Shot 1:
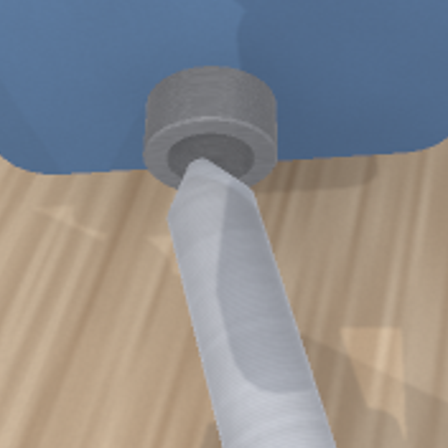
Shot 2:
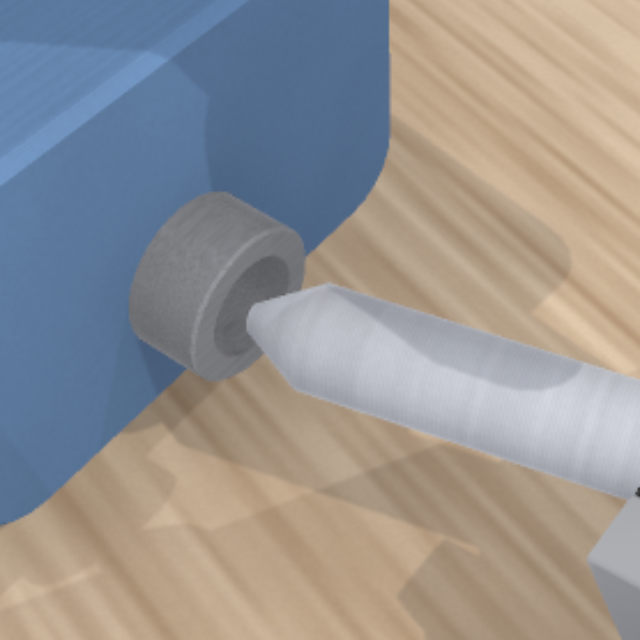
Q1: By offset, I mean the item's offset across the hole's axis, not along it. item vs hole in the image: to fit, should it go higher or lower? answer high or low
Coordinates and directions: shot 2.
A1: high
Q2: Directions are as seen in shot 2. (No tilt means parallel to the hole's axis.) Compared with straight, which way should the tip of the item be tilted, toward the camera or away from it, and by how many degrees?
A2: Away from the camera, 7°
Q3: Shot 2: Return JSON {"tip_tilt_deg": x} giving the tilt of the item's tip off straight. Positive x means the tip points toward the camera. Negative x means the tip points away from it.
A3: {"tip_tilt_deg": 7}
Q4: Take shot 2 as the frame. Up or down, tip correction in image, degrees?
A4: Up 13°
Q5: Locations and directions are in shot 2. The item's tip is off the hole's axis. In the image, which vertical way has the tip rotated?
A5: Down
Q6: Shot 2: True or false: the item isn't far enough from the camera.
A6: True
